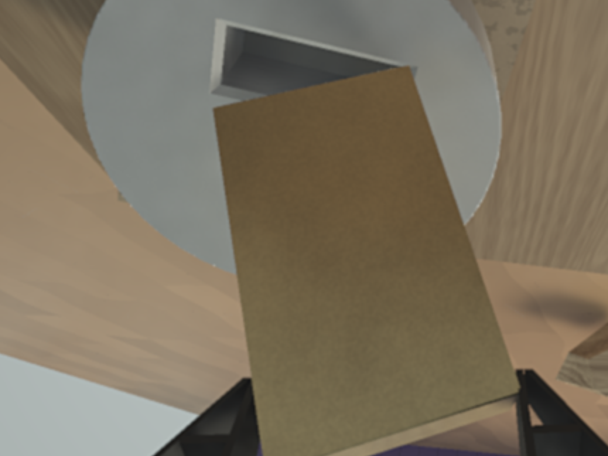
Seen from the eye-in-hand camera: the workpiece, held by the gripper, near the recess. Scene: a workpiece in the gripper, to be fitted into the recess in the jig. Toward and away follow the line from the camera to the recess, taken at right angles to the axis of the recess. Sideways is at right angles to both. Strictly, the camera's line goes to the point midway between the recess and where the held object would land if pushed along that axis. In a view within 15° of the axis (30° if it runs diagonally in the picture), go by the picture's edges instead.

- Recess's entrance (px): (312, 80)
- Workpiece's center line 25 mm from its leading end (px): (340, 196)
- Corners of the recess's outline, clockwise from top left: (223, 27), (408, 71), (394, 127), (218, 88)
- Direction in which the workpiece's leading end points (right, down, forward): [-0.29, -0.82, 0.50]
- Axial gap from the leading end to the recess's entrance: 12.4 mm
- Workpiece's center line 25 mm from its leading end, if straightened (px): (297, 162)
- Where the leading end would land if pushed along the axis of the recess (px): (326, 82)
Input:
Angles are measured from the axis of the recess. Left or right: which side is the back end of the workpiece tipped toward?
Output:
Right
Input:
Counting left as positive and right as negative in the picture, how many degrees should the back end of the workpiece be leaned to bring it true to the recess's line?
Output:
26°
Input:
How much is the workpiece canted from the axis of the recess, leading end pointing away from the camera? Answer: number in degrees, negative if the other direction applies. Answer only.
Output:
-19
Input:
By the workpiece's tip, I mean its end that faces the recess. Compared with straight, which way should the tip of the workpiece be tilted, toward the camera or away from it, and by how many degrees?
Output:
Away from the camera, 19°
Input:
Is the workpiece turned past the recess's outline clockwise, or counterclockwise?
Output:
counterclockwise
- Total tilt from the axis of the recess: 32°
